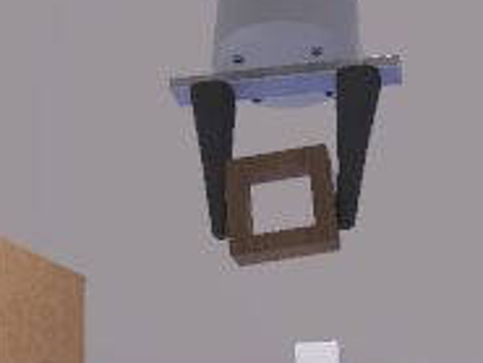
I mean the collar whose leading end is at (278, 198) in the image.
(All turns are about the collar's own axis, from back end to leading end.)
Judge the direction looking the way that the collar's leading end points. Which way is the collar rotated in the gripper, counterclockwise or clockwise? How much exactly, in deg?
clockwise, 4.8 degrees

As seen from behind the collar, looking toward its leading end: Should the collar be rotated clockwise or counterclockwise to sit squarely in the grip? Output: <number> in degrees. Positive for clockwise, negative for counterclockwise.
-4.8
